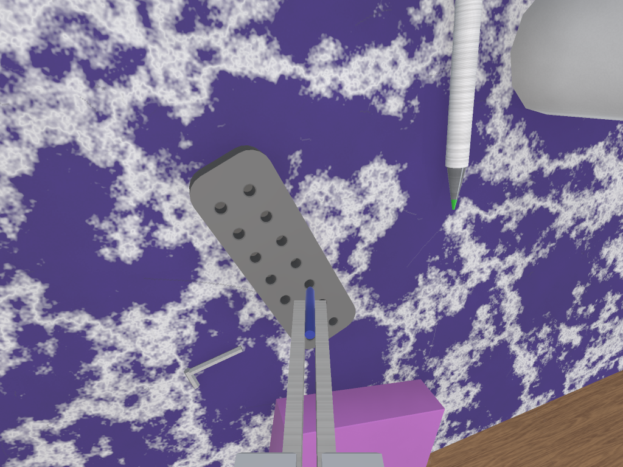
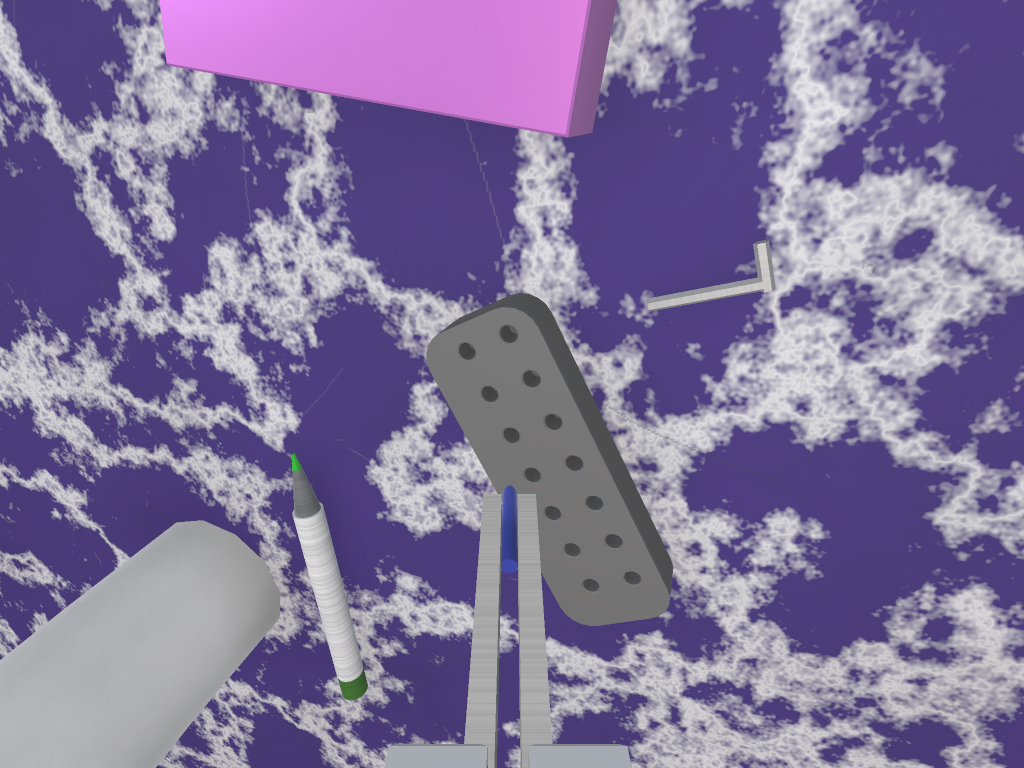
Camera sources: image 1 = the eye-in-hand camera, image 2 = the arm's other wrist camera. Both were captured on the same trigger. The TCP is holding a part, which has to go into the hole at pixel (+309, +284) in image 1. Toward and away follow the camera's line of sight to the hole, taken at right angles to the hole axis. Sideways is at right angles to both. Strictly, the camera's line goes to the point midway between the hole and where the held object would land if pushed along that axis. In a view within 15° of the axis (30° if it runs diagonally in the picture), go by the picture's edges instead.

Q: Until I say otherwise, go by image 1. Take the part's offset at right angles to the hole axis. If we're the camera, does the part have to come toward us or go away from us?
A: away from us
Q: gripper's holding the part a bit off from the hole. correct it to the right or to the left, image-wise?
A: to the right
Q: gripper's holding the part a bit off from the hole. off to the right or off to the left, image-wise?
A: to the left
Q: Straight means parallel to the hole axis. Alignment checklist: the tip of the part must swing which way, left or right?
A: left
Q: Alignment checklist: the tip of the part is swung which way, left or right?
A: right
